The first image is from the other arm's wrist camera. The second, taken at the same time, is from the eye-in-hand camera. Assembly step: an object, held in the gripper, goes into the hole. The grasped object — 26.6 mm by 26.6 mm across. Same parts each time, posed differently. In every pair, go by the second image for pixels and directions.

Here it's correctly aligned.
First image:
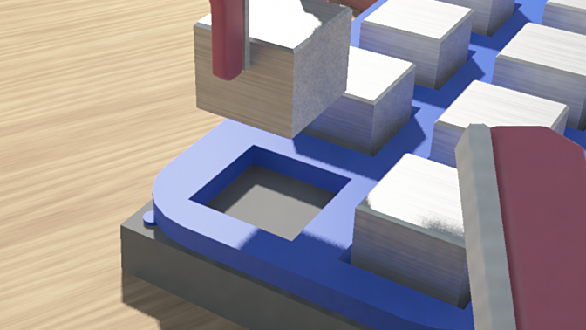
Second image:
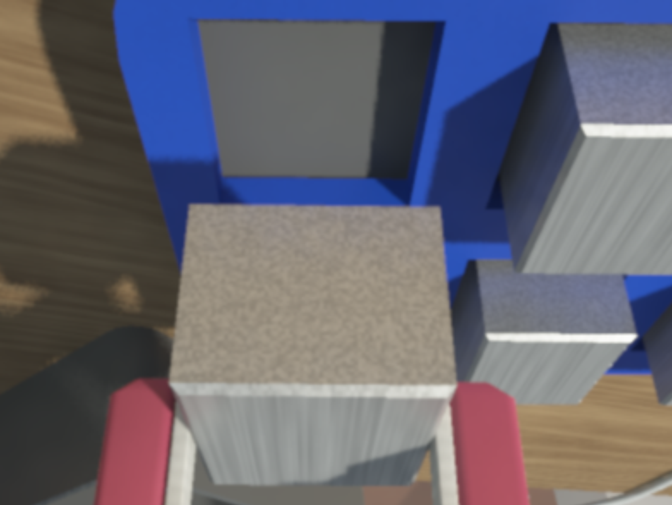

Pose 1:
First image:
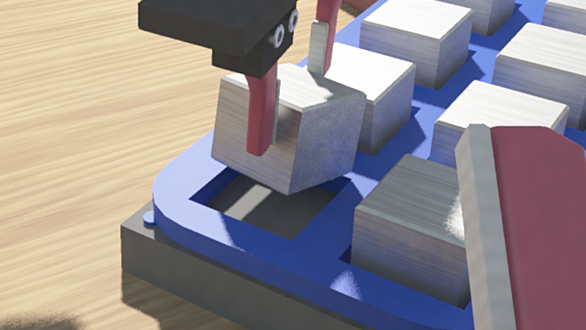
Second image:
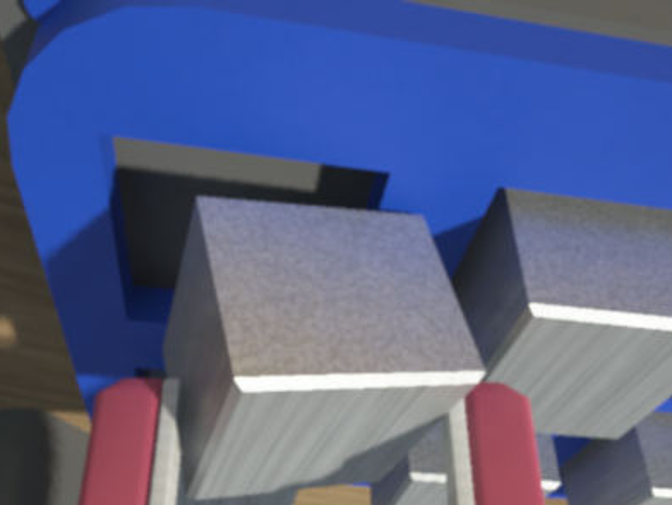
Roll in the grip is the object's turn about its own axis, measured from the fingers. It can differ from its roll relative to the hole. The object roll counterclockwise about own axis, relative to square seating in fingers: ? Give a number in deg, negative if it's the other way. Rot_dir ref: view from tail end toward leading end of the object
-19
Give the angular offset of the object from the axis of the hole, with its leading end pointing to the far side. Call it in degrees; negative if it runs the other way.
-2
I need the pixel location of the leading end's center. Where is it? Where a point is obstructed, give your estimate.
(281, 281)
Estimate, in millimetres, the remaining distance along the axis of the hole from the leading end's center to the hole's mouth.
4 mm

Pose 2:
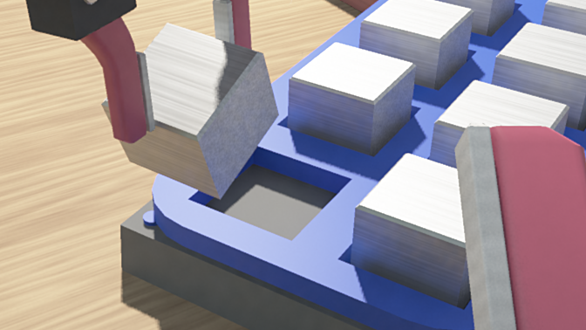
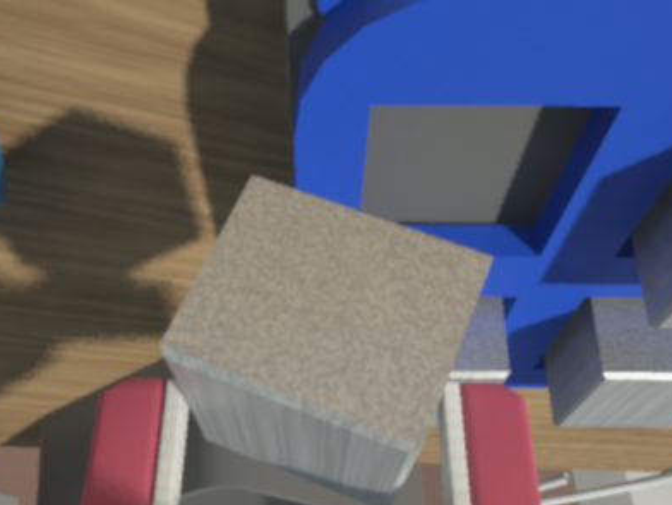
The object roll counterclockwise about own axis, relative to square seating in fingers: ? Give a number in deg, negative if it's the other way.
0
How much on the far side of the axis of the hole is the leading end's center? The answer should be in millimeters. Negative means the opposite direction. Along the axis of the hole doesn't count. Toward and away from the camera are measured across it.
-12
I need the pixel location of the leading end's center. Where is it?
(363, 279)
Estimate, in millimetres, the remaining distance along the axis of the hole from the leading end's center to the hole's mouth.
21 mm
